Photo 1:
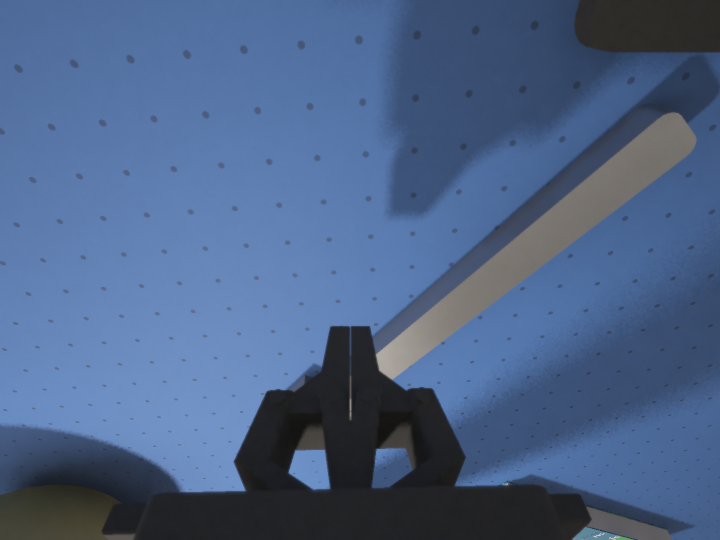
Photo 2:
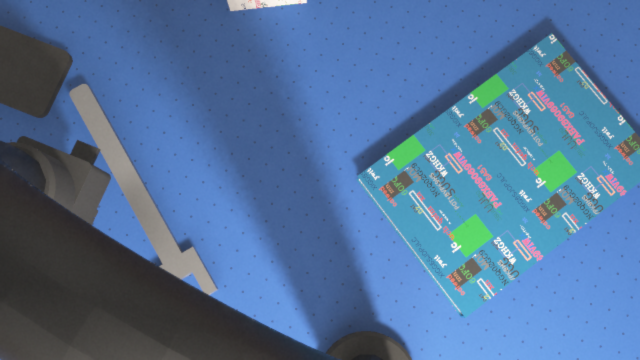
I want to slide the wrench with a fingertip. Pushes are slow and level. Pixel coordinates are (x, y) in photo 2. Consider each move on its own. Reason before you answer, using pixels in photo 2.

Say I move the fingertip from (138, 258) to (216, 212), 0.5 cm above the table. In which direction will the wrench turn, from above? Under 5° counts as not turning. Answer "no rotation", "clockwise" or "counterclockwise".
Center of mass: (142, 202)
Looking along the push, its line passes 4.4 cm right of the center of mass.
Pushing on the right turns it counterclockwise.
Answer: counterclockwise

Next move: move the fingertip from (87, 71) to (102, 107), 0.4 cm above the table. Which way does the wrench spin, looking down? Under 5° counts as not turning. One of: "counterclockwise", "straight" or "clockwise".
Center of mass: (142, 202)
The line of the push goes through the center of mass.
That leaves almost no lever to turn it.
Answer: straight
